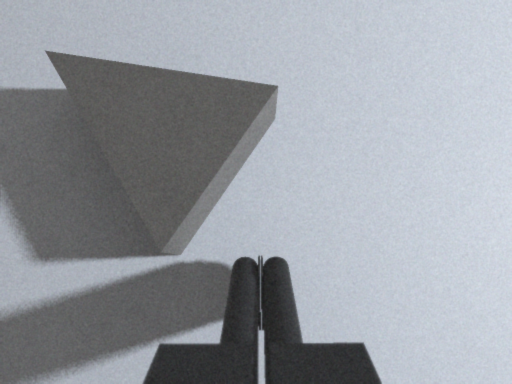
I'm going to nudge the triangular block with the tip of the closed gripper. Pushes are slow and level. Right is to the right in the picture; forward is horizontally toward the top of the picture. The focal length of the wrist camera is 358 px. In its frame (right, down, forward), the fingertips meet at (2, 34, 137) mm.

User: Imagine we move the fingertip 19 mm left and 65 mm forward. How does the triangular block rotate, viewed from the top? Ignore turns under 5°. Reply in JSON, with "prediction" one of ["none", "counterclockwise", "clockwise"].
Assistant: {"prediction": "counterclockwise"}
